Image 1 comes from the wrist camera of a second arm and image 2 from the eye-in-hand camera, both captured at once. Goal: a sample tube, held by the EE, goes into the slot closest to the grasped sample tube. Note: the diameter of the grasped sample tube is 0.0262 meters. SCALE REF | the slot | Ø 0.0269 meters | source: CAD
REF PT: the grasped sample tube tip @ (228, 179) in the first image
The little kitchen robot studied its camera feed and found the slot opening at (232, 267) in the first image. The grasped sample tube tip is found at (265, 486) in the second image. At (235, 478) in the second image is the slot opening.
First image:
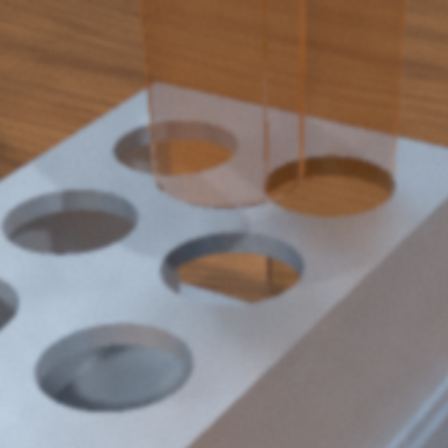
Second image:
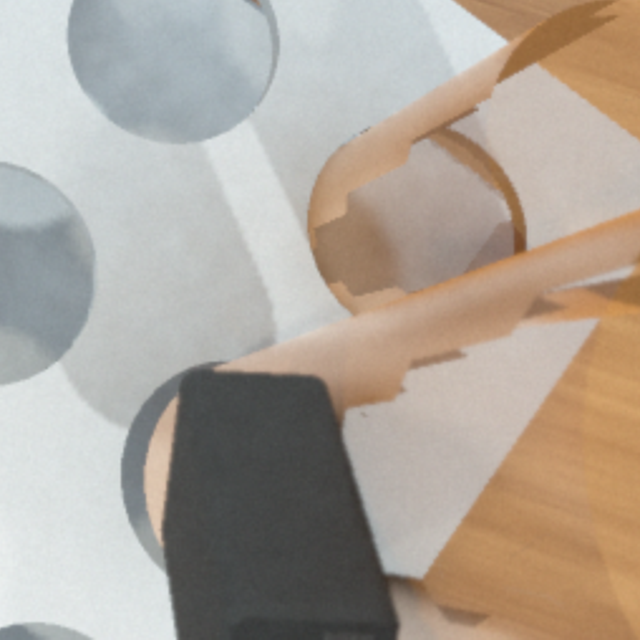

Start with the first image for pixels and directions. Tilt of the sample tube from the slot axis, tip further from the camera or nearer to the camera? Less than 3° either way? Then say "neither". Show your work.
If it were straight, the sample tube would be seen about 65° from end-on
It's seen about 67° from end-on
Its tail end leans 67 - 65 = 2° further from the camera, so its tip points nearer to the camera
=> neither
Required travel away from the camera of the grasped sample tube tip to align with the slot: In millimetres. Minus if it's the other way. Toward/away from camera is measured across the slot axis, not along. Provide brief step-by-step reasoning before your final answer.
Tip at (228, 179), slot at (232, 267)
Gap along the axis ≈ 16.7 mm
Pushed straight in, it lands at (232, 267)
Its miss has a component of 0.1 px nearer to the camera
Scale that way ≈ 2.72 px/mm
Offset = 0.1 / 2.72 = 0.0 mm
=> 0.0
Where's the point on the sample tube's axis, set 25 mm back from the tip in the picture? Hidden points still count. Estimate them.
(223, 27)
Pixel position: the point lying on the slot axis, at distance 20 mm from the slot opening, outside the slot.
(227, 161)
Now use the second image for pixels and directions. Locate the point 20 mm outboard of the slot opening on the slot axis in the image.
(272, 487)
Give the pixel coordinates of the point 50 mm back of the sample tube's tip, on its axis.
(412, 485)
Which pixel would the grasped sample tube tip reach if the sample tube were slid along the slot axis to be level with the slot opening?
(235, 479)
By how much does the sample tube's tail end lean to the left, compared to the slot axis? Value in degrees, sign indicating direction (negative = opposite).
-1
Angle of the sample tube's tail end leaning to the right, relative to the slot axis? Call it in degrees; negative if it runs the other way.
1
